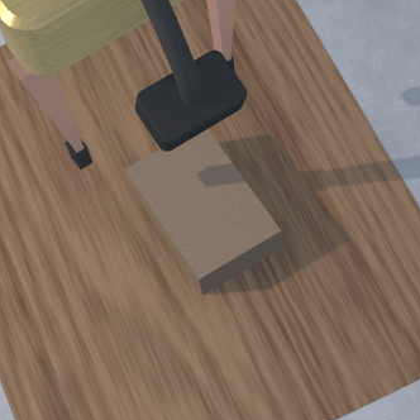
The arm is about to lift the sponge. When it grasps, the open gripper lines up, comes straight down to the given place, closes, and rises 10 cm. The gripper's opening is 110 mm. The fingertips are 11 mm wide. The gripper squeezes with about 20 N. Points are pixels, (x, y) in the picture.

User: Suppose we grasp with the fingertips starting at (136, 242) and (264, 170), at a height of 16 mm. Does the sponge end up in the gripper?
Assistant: Yes.
